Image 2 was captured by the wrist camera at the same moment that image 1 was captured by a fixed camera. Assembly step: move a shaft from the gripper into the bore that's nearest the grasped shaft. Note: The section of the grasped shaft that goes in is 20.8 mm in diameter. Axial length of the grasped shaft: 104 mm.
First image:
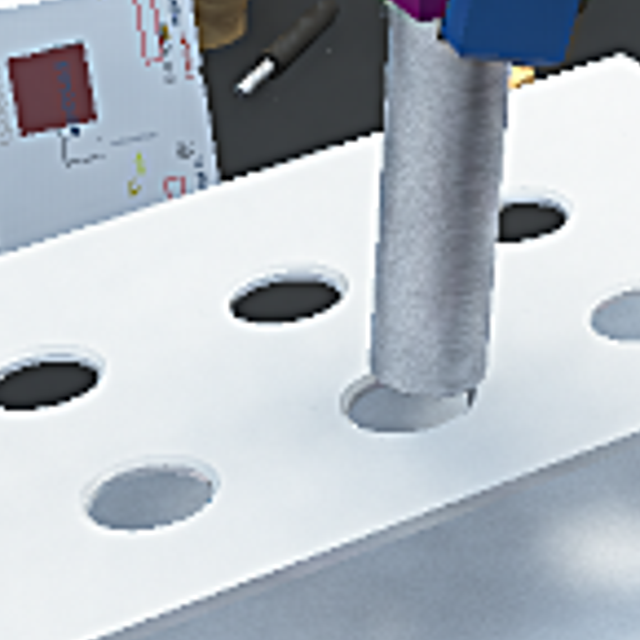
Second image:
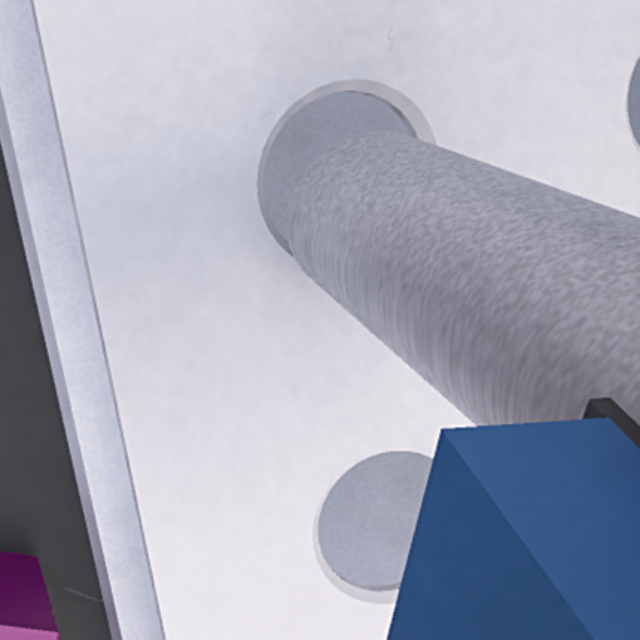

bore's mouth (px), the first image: x=407, y=397
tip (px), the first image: x=427, y=372
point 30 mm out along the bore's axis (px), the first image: x=388, y=246
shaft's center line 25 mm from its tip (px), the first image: x=436, y=247
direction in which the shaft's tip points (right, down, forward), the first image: [-0.07, 0.88, 0.46]
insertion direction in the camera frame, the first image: [0.10, 0.89, 0.45]
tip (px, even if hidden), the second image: x=364, y=212
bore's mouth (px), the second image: x=348, y=177
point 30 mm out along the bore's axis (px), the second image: x=488, y=188
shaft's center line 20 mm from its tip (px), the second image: x=438, y=256
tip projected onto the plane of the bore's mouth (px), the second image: x=352, y=210
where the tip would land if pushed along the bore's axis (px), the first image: x=429, y=389
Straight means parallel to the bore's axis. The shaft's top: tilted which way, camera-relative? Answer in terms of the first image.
Toward the camera.
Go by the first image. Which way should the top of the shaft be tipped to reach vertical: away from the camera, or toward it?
away
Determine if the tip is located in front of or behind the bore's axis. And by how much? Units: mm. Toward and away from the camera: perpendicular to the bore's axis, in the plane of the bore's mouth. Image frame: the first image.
behind, 1.7 mm
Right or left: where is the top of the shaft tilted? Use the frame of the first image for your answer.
right
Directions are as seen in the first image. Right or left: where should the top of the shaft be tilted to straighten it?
left
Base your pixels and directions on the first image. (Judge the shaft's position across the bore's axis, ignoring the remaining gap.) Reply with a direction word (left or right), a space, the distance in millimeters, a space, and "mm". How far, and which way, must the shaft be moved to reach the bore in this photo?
left 4.0 mm
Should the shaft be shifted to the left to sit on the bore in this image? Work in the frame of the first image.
Yes
